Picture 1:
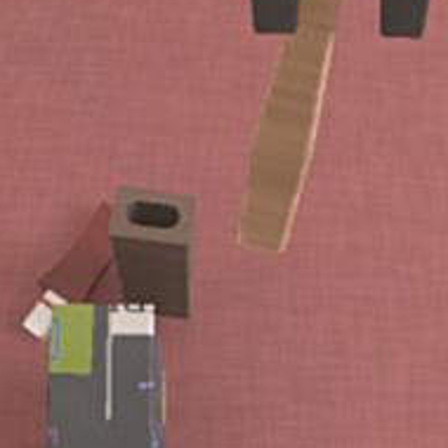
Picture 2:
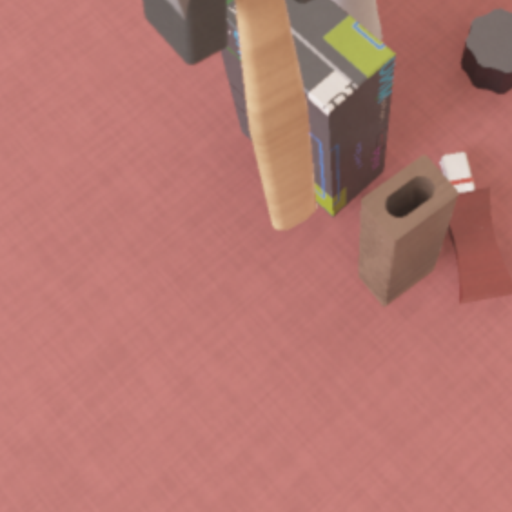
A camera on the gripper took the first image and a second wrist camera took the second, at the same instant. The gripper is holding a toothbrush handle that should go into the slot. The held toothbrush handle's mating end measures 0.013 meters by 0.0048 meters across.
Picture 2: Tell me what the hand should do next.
Twist the toothbrush handle 6° counterclockwise, as seen from its rear end. Move the toothbrush handle 32 mm right and 12 mm to the far side. Then push it straight in.
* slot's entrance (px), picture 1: x=152, y=214
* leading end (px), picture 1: x=259, y=248
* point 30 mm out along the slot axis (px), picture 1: x=148, y=161
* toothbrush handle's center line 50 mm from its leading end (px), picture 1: x=280, y=153
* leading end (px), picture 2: x=295, y=220
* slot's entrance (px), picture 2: x=410, y=196
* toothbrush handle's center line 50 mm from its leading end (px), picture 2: x=280, y=127
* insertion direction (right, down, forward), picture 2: [0.01, 0.31, 0.95]
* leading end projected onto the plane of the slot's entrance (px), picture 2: x=297, y=233
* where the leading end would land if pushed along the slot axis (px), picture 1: x=257, y=262
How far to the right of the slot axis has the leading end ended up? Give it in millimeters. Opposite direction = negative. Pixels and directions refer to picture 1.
31
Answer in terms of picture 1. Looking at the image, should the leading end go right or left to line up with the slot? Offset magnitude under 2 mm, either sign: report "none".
left
